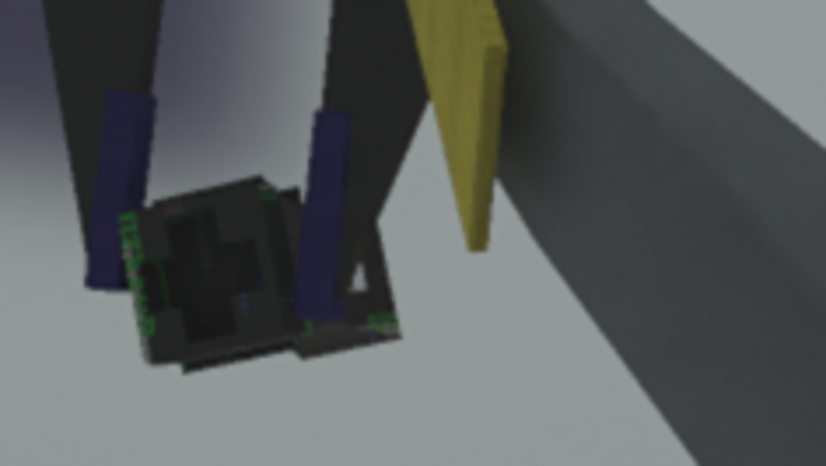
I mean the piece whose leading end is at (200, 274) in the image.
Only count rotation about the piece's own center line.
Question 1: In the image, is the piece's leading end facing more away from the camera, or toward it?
toward
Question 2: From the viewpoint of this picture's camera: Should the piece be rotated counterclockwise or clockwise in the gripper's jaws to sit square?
clockwise
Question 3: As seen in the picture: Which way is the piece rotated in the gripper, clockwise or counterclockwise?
counterclockwise
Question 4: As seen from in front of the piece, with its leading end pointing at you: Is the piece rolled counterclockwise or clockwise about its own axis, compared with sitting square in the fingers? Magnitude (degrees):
counterclockwise, 19°
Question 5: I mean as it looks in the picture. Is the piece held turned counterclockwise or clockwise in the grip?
counterclockwise
